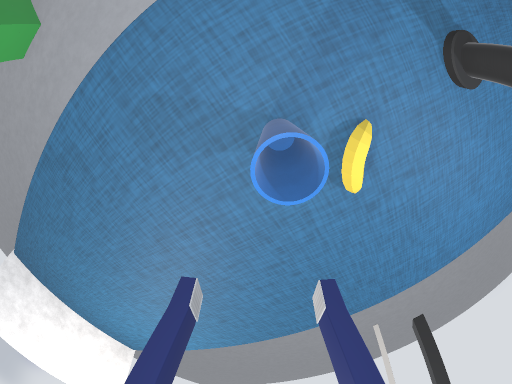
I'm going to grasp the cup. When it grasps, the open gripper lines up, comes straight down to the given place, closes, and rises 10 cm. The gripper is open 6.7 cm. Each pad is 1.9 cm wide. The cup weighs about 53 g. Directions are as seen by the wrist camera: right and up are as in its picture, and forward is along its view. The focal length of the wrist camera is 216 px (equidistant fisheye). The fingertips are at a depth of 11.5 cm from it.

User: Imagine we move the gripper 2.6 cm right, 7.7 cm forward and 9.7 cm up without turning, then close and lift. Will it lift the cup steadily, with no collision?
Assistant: Yes.

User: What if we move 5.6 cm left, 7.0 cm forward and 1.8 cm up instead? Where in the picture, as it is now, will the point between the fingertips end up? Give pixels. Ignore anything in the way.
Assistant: [194, 234]

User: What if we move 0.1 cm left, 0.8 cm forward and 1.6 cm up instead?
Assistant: [255, 260]

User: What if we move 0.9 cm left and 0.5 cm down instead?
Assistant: [241, 297]

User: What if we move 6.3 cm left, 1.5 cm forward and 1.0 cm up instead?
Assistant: [162, 261]

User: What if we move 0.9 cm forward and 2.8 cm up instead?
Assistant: [257, 241]

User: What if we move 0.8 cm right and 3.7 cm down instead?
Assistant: [270, 339]
